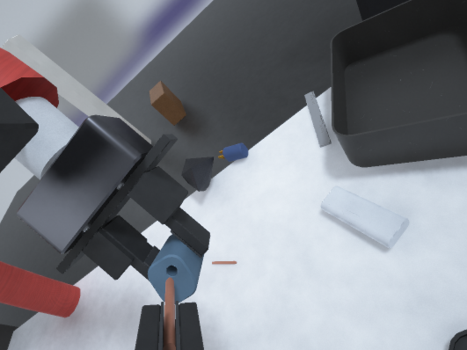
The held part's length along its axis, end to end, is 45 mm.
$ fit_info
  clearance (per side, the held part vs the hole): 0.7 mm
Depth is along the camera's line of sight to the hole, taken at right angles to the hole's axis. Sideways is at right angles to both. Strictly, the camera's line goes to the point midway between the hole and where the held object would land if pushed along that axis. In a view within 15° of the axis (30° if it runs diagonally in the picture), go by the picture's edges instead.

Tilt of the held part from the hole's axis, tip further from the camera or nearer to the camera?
Further
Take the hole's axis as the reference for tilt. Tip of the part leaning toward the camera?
No
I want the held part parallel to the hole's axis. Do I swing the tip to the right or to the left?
Right
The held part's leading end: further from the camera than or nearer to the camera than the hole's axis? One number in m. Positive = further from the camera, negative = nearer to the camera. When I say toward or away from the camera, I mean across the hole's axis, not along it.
0.0035
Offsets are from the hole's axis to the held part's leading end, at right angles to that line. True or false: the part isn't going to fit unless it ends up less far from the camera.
True
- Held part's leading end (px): (169, 279)
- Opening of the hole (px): (171, 271)
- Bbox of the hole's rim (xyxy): [166, 266, 177, 276]
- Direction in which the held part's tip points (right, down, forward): [-0.11, -0.03, 0.99]
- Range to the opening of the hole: 15.0 cm
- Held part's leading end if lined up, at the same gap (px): (170, 273)
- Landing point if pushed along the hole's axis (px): (170, 277)
